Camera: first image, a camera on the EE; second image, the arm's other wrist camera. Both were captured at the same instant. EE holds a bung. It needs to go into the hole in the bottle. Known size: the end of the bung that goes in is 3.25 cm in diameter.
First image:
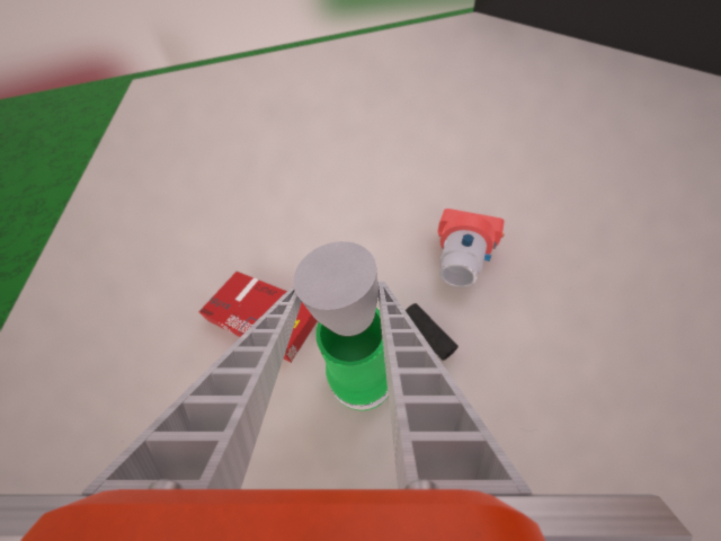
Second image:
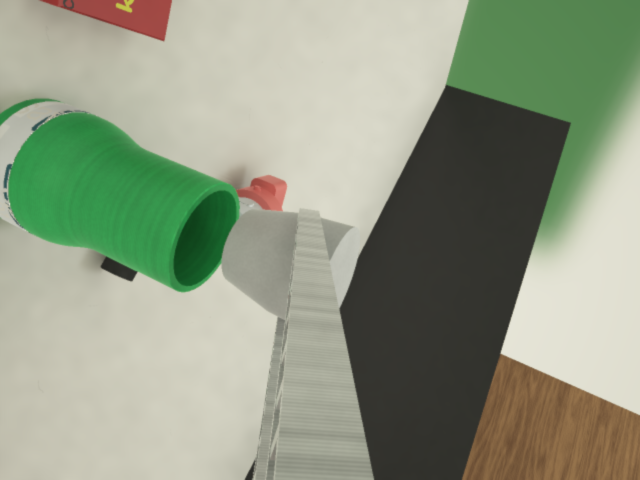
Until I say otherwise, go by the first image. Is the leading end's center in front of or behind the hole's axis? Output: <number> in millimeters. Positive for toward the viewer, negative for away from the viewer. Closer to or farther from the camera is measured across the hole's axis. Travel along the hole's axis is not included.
-3.8
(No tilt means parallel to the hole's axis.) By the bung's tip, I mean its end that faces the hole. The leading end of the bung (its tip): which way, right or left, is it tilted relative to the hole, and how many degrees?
Right, 5°
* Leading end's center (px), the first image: [350, 312]
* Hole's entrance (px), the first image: [351, 330]
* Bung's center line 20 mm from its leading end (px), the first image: [341, 290]
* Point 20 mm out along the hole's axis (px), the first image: [346, 310]
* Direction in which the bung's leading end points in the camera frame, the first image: [0.16, 0.61, 0.78]
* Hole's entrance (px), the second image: [207, 238]
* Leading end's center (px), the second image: [244, 245]
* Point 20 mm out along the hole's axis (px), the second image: [261, 263]
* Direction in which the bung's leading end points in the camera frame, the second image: [-0.90, -0.32, 0.30]
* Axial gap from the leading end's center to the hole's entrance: 11.3 mm
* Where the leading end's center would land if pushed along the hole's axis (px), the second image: [215, 232]
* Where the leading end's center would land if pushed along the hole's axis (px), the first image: [352, 323]
